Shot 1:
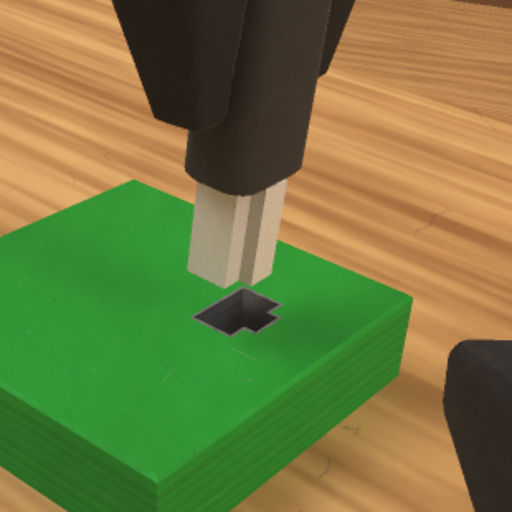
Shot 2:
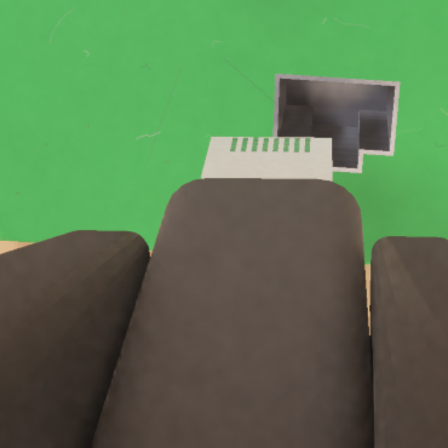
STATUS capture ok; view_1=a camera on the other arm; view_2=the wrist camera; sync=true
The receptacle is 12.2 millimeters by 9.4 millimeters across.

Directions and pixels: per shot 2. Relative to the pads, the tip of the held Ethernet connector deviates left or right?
left
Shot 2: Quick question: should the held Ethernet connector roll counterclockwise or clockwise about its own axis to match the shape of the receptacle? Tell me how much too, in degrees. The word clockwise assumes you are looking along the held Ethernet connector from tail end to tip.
3 degrees clockwise
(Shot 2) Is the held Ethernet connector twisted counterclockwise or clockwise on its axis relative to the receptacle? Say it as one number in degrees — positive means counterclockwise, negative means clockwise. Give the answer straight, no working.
3
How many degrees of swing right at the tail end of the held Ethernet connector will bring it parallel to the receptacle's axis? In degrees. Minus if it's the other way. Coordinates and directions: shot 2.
-2
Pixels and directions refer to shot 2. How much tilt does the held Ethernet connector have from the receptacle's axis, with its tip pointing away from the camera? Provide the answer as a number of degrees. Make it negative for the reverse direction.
-3
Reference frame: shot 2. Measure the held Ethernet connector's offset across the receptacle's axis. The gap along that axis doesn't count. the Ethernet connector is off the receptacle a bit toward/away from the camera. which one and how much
away, 3.0 mm
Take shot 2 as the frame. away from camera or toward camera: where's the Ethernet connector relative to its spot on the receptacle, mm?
away from camera, 3.0 mm
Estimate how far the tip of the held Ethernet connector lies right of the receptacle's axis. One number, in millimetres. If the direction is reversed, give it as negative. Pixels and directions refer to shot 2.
-5.5
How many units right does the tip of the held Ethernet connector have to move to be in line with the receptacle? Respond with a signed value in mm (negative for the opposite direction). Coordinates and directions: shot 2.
5.5
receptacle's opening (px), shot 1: (237, 311)
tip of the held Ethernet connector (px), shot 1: (229, 266)
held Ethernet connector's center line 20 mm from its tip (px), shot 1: (248, 135)
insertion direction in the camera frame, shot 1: [-0.05, 0.80, 0.60]
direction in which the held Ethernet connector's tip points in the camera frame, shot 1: [-0.11, 0.79, 0.61]
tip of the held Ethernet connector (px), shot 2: (272, 168)
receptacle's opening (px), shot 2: (335, 115)
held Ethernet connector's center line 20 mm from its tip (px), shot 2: (261, 264)
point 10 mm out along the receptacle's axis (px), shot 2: (333, 144)
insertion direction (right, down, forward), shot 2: [0.02, -0.45, 0.89]
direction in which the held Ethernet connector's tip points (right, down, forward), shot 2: [-0.01, -0.50, 0.86]
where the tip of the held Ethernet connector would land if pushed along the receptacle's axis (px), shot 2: (280, 133)
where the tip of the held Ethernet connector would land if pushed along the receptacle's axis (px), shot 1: (225, 331)
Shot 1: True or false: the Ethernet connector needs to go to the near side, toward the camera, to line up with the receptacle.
False
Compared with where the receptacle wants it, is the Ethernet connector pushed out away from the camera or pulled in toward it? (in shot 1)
Pulled in
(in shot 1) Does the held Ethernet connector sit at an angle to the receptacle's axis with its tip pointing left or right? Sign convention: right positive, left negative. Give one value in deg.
-4
